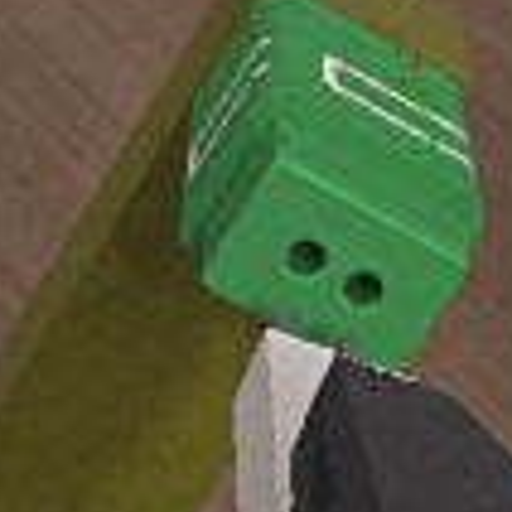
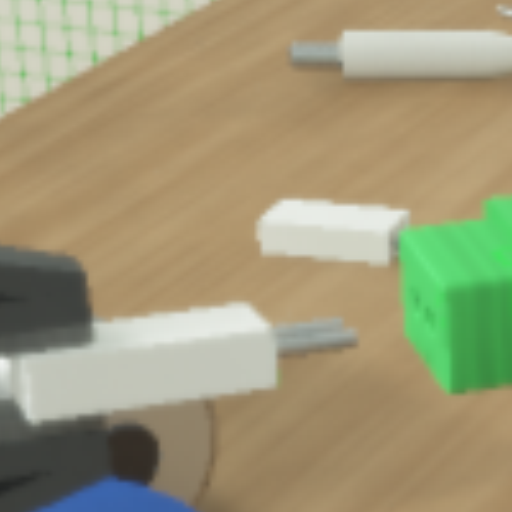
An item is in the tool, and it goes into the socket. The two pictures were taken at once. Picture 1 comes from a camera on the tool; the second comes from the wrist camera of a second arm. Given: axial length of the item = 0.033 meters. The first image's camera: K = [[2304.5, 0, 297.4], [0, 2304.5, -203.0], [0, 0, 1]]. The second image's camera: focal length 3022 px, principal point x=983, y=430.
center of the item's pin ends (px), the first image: x=317, y=331
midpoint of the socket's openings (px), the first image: x=334, y=276
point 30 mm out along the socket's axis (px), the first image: x=344, y=478
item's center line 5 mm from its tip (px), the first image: x=320, y=364
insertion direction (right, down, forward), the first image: [-0.01, -0.23, 0.97]
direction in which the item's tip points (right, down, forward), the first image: [-0.05, -0.23, 0.97]
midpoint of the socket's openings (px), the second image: x=422, y=311
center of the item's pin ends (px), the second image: x=348, y=332
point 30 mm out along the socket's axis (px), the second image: x=126, y=353
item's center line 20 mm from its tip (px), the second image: x=151, y=360
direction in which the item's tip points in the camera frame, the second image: [0.89, -0.15, 0.42]
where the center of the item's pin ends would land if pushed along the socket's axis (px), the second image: x=421, y=322
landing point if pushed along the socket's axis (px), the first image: x=315, y=286
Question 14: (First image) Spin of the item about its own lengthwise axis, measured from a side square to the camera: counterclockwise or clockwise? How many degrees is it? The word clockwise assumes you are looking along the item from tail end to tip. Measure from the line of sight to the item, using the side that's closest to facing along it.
29° clockwise
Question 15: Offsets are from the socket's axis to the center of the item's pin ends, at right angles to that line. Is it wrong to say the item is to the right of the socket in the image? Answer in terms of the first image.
Yes
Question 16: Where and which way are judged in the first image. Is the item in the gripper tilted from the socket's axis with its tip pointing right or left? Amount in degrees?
2° left
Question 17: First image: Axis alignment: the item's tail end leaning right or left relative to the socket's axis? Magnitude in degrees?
2° right
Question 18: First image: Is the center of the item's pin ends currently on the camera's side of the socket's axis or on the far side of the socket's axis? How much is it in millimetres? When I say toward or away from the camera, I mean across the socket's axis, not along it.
1 mm to the far side
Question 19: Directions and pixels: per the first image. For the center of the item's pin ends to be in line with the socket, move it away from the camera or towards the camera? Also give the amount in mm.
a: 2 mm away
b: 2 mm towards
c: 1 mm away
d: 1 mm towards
d
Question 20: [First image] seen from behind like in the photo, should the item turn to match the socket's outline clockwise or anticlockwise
clockwise
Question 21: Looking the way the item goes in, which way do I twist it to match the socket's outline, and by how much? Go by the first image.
Clockwise, 8°
